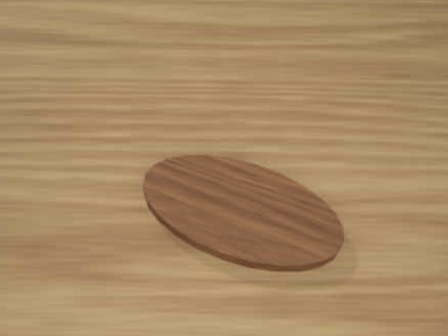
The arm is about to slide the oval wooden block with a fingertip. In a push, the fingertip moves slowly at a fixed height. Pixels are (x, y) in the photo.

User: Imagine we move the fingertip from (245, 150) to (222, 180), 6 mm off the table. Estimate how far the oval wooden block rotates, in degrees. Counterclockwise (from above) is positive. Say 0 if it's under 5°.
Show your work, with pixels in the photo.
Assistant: In the photo, it goes mostly down.
The center of mass is at (240, 210).
The push's line passes left of the center of mass.
Pushing down, left of the center of mass, turns it counterclockwise.
Answer: 18
